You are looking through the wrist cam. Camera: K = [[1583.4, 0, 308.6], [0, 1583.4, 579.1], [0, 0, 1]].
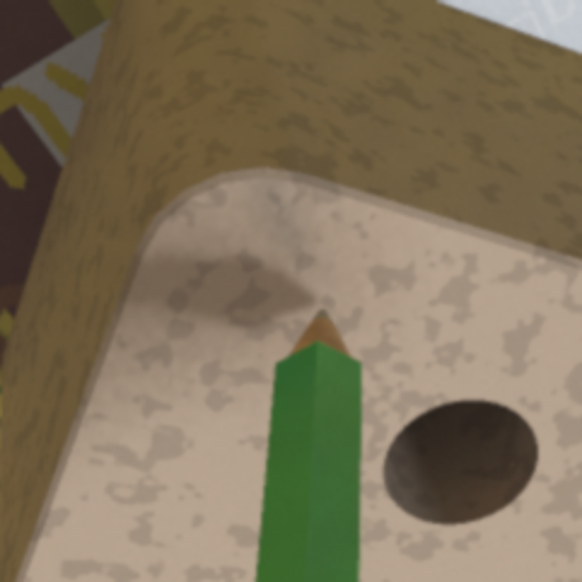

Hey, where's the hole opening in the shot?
(460, 464)
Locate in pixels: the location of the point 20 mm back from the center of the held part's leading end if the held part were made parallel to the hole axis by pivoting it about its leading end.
(351, 439)
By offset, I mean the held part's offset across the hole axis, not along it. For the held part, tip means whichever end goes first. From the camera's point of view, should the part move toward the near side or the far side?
Toward the far side.
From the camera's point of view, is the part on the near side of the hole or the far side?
The near side.
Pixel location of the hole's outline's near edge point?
(445, 403)
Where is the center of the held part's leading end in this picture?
(322, 312)
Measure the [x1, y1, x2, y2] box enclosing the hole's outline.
[382, 399, 538, 524]
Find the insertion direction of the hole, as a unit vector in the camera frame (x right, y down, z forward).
[-0.12, -0.66, 0.74]
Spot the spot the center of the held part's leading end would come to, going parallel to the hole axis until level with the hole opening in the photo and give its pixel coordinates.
(320, 301)
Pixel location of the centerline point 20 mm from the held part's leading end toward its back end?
(316, 431)
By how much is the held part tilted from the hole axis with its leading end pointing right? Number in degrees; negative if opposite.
8
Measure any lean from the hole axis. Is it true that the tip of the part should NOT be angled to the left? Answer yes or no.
no
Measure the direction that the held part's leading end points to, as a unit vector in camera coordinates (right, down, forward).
[0.03, -0.63, 0.77]
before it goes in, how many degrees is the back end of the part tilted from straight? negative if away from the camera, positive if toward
+5°
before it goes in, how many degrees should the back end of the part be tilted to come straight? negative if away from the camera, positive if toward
-5°
